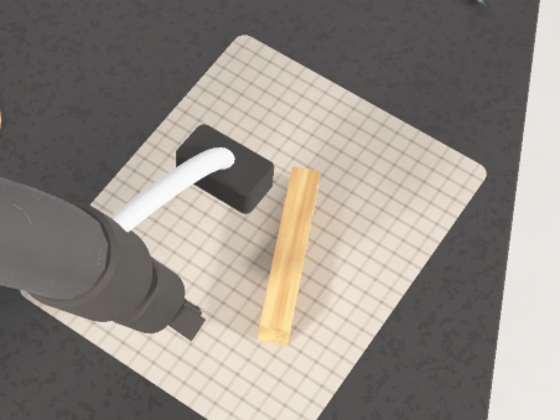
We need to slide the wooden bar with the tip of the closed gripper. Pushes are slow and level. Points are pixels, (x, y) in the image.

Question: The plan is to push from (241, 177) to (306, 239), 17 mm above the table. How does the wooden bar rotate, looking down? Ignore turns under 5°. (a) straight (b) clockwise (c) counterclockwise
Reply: b
